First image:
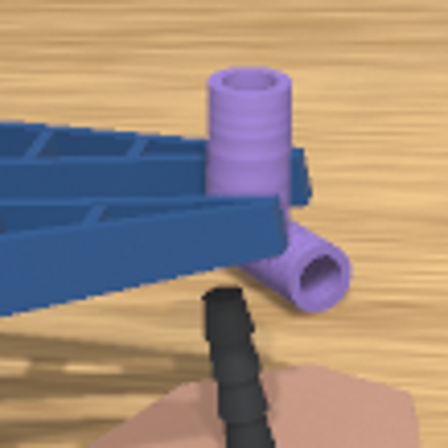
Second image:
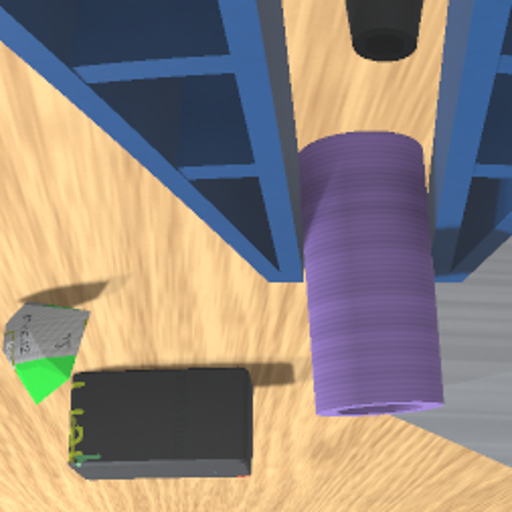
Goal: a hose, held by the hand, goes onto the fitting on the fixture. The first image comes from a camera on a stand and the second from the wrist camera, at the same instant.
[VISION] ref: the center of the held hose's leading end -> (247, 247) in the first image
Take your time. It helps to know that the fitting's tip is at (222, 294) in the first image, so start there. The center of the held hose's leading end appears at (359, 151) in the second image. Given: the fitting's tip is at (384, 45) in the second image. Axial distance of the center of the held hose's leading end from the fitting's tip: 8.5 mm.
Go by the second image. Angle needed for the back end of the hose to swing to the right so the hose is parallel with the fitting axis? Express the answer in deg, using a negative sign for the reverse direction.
-4
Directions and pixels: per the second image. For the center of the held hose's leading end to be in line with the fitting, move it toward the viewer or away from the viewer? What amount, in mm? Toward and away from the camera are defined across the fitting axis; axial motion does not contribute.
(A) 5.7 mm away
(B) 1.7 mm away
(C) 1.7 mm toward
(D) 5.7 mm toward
D
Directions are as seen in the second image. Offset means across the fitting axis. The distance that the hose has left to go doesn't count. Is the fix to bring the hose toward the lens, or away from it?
Toward the lens, 5.7 mm.
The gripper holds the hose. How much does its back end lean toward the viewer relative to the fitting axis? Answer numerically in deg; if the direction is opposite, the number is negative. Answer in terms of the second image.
-9
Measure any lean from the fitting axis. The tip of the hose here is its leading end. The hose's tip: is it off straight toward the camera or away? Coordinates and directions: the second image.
Toward, by 9°.
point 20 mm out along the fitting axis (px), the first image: (199, 169)
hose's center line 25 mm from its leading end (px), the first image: (249, 81)
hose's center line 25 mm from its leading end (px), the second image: (379, 408)
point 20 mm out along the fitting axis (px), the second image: (386, 234)
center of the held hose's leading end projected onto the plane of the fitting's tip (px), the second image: (360, 77)
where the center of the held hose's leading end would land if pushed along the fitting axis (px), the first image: (257, 300)
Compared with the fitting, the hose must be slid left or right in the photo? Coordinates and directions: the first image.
Left
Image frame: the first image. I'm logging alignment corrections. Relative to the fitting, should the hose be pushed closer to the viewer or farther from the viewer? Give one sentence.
It should be pushed farther from the viewer.
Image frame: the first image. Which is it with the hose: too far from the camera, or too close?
Too close to the camera, 4.0 mm.
